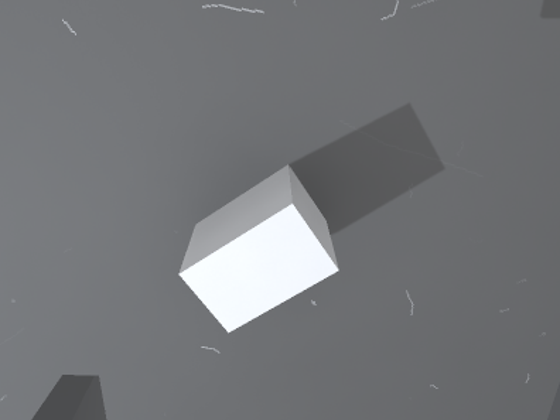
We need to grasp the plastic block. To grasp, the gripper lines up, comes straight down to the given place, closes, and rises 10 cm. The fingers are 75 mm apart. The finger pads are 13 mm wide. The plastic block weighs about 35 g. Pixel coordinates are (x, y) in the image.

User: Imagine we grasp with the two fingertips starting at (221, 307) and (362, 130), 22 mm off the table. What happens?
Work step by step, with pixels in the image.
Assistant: Way in: clear.
The fingers overlap it by 16 mm from their tips.
Width at the pads: 45 mm
Once gripped, the pads press on it about 10° from head-on.
Weight: about 35 g
Center of mass: (259, 244), 3 mm horizontally from the middle of where it's gripped
The pads can hold that.
Answer: It's held firmly, and lifts cleanly.
